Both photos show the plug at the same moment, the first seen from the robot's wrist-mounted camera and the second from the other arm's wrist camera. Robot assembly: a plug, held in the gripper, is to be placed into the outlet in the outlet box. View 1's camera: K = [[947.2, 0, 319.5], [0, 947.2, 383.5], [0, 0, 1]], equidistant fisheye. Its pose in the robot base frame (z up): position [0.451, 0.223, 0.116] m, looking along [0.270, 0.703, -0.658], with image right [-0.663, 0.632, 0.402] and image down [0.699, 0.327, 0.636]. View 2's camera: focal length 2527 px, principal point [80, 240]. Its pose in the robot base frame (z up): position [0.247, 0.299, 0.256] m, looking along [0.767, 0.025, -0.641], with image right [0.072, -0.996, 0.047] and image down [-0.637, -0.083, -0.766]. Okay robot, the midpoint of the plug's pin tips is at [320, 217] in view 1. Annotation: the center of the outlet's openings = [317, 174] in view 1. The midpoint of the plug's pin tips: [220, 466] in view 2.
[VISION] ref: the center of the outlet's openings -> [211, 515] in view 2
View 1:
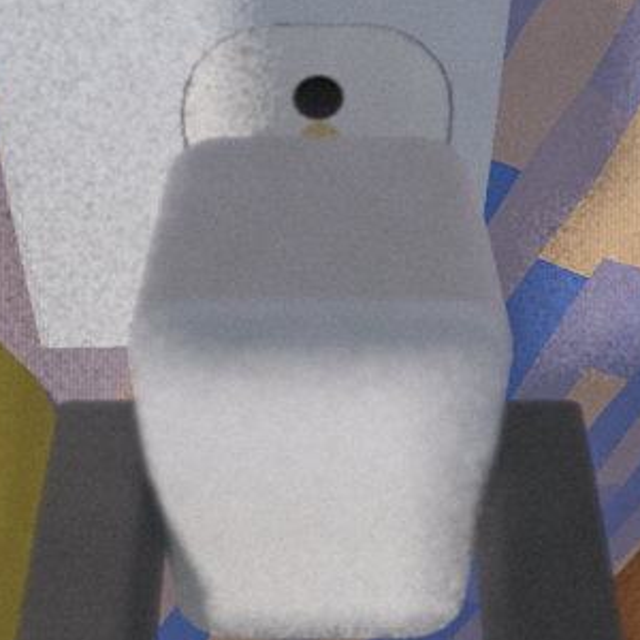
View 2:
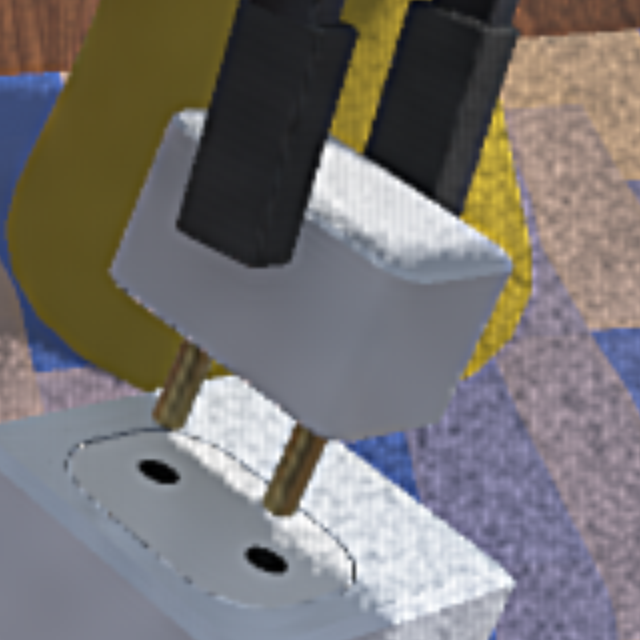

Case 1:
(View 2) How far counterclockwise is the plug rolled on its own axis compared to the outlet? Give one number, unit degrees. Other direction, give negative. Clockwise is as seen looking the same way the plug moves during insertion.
1
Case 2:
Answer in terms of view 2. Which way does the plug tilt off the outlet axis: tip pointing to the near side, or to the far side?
near side
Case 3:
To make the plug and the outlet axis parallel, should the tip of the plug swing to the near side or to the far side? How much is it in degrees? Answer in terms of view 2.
2° to the far side
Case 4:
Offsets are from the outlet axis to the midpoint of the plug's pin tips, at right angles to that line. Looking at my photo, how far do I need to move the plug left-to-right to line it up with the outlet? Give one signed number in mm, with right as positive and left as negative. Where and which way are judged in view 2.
+1 mm
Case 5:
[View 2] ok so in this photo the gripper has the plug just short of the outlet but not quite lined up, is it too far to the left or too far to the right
too far to the left
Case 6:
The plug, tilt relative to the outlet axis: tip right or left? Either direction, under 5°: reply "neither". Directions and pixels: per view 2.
neither
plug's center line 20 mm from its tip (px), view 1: [320, 342]
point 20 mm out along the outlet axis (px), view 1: [325, 285]
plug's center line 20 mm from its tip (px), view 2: [282, 325]
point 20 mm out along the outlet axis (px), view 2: [268, 378]
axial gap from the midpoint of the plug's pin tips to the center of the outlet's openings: 6 mm
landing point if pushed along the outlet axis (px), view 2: [203, 508]
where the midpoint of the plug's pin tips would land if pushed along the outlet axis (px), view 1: [317, 185]
